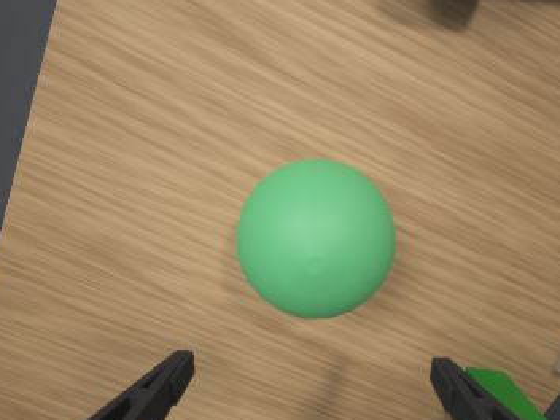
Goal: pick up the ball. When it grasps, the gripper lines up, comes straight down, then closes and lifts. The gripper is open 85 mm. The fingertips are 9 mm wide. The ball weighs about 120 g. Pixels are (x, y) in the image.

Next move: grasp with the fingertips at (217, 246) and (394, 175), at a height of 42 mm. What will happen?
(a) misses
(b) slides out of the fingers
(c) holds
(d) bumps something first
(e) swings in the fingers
c
